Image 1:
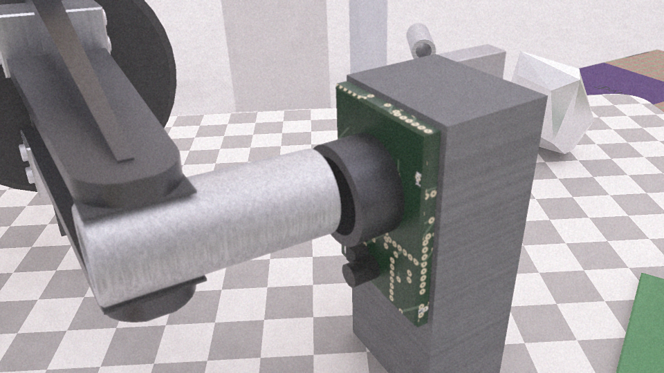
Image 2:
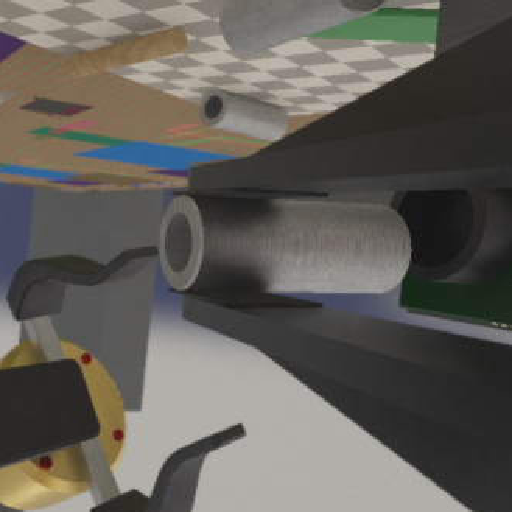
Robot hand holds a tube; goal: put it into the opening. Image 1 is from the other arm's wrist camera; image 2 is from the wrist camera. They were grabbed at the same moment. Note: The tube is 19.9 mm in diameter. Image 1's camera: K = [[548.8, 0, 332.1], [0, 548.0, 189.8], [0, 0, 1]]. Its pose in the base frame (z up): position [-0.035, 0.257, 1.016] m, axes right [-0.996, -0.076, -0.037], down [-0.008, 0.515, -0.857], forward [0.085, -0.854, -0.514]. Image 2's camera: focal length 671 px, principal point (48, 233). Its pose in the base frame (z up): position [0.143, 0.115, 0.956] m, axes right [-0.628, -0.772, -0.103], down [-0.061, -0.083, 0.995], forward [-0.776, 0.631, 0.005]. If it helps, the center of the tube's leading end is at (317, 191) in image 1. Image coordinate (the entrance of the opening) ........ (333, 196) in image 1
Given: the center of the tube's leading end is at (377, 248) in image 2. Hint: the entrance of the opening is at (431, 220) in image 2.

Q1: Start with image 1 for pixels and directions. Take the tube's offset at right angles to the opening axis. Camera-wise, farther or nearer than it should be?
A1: Nearer

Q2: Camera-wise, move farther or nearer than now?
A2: Farther
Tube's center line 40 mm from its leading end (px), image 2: (216, 243)
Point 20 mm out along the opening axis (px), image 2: (356, 211)
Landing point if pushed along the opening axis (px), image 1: (346, 182)

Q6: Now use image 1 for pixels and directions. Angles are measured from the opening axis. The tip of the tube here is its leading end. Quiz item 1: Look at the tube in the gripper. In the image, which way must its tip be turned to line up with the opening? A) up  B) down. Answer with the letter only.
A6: A

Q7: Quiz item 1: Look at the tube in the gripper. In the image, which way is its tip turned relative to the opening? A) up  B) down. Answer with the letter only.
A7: B
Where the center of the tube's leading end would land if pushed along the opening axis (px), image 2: (404, 251)

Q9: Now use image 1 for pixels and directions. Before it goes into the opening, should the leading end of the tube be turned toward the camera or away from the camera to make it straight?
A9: toward

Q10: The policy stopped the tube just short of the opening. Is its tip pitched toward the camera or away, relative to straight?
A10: Its tip is pitched away from the camera.
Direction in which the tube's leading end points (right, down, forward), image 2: [0.97, 0.03, 0.26]
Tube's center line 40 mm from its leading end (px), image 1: (135, 242)
